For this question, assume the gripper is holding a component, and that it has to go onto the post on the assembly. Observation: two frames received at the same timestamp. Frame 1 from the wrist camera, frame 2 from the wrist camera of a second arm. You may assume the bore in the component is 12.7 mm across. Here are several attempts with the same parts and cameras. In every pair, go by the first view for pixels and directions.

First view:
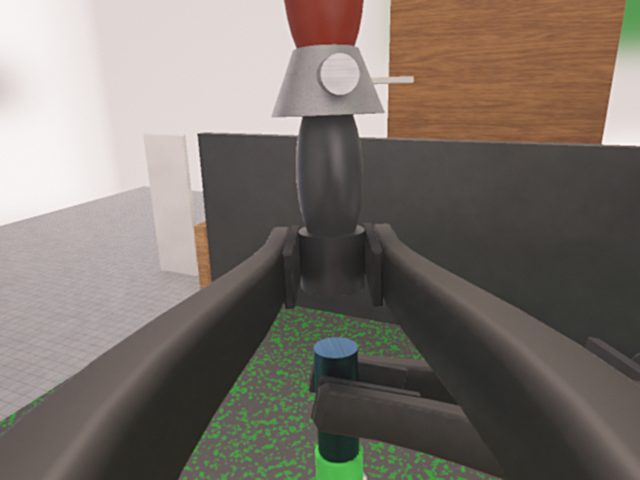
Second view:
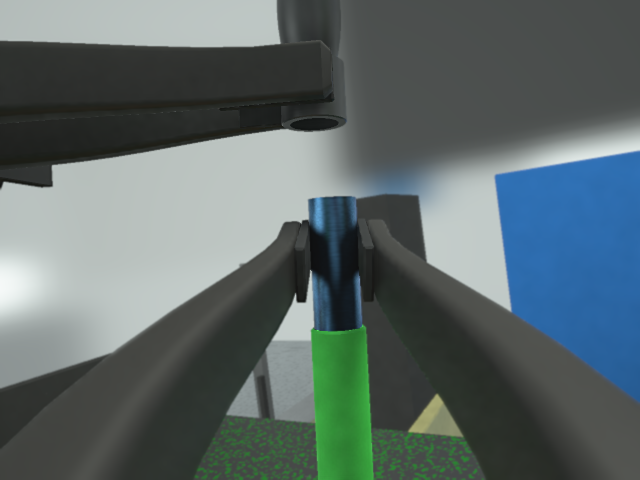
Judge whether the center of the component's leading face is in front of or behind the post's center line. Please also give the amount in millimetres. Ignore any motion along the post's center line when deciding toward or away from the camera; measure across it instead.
3.5 mm in front
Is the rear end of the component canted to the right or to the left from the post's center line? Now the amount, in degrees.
0°
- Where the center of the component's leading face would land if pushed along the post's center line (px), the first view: (335, 353)

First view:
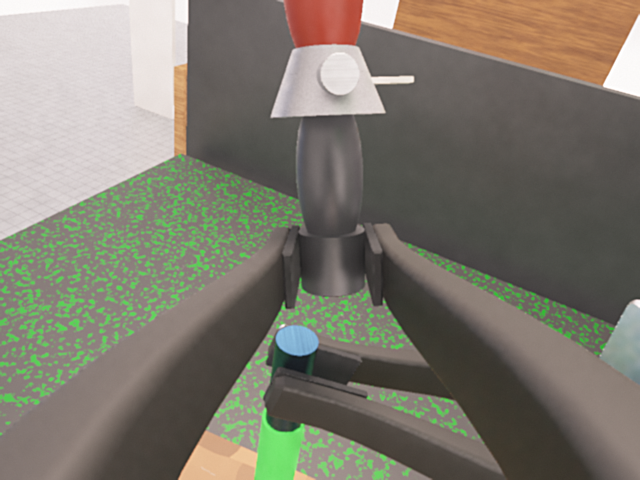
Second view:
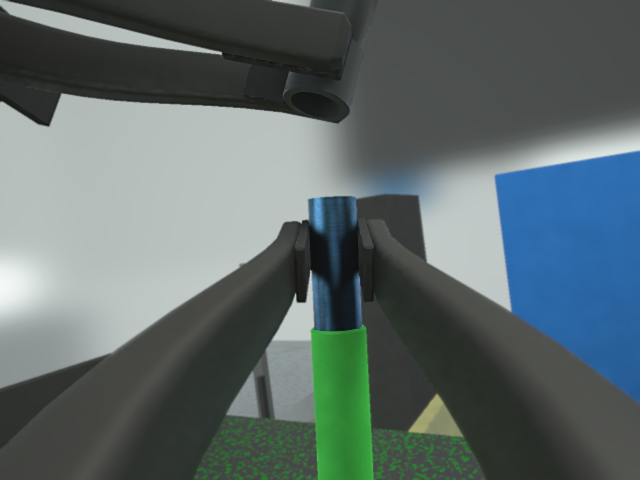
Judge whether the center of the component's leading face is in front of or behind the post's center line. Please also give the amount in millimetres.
1.6 mm in front
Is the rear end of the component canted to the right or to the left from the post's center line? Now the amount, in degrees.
12° left
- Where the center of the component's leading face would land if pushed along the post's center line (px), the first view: (320, 348)

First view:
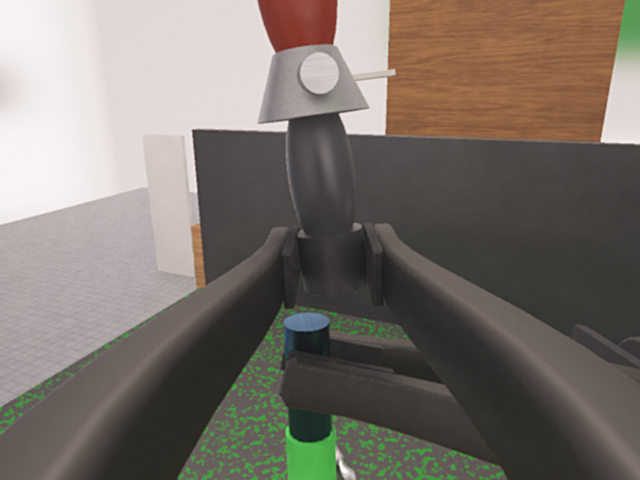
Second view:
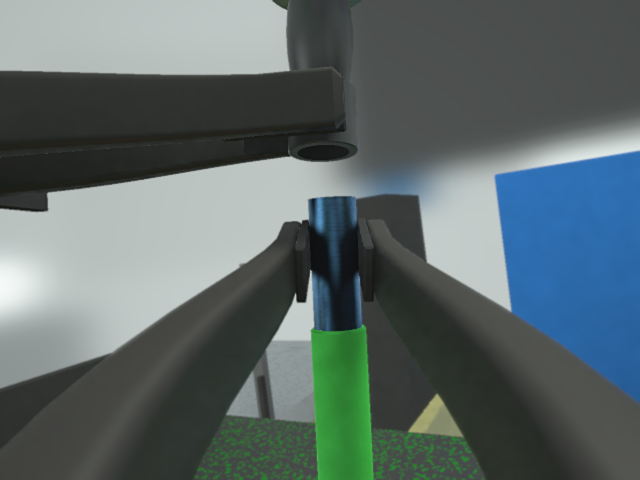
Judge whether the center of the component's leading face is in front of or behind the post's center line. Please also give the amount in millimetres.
1.0 mm in front
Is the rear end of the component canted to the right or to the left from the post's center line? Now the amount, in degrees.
6° left
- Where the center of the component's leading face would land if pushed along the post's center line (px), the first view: (337, 322)
